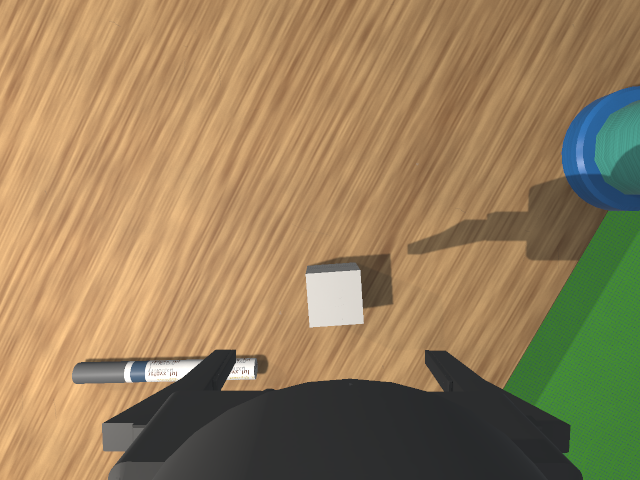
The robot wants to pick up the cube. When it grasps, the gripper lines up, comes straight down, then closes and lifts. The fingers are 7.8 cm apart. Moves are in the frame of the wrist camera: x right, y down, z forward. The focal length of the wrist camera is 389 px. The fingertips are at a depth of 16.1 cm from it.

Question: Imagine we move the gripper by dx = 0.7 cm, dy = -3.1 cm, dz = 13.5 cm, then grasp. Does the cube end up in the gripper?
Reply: No.

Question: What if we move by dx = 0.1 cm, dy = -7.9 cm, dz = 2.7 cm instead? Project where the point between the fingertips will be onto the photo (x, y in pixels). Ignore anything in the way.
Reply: [330, 175]

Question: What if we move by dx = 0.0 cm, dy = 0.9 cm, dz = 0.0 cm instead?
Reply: [330, 376]

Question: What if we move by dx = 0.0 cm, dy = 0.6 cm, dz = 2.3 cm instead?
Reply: [329, 353]

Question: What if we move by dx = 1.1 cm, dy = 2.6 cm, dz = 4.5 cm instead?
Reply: [348, 379]

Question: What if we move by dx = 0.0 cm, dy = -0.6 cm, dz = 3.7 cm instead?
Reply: [328, 321]

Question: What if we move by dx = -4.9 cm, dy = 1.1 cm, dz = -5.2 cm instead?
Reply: [161, 450]

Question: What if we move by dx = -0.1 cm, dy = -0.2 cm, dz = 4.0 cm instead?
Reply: [325, 328]

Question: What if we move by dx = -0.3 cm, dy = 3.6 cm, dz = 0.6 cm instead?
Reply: [321, 436]
